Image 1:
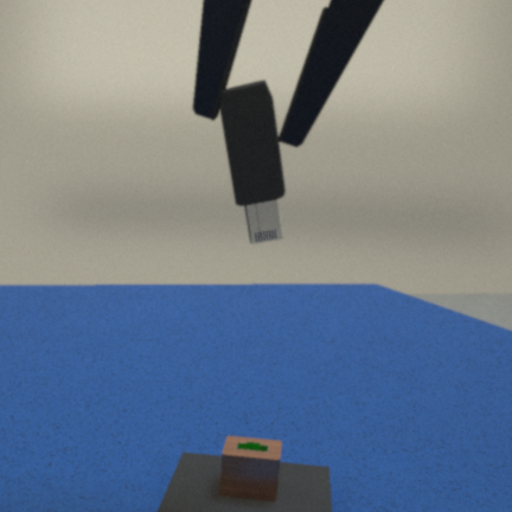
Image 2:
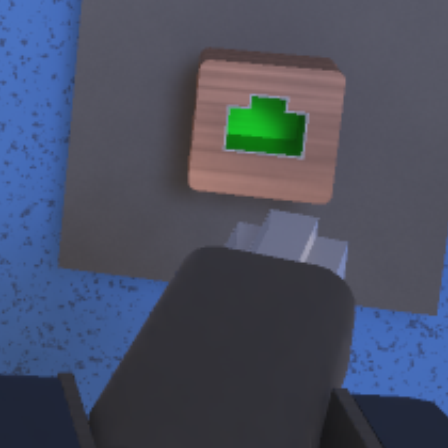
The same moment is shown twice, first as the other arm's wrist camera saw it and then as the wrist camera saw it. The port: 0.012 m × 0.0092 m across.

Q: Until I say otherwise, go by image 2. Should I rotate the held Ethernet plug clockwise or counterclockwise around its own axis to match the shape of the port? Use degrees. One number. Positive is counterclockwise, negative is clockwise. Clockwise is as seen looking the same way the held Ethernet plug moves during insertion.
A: 0
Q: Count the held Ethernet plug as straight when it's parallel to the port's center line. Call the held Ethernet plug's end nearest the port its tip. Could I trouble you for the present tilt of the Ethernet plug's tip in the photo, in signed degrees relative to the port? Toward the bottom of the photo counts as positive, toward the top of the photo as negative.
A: -10°
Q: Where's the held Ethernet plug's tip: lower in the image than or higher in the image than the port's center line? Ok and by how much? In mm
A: 0.0 mm
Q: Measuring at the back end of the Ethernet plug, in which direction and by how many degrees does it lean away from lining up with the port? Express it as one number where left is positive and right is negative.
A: +13°
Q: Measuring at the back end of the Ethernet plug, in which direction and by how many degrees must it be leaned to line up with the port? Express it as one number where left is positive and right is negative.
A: -13°
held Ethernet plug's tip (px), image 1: (266, 239)
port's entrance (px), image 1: (252, 447)
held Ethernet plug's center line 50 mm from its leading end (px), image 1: (244, 94)
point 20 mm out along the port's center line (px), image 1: (256, 399)
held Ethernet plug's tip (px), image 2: (290, 257)
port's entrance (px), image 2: (265, 131)
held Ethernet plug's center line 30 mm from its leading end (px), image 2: (229, 387)
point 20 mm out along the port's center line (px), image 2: (271, 154)
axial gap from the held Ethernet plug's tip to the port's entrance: 81.5 mm
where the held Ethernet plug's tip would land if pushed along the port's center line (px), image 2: (259, 131)
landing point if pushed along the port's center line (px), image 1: (250, 447)
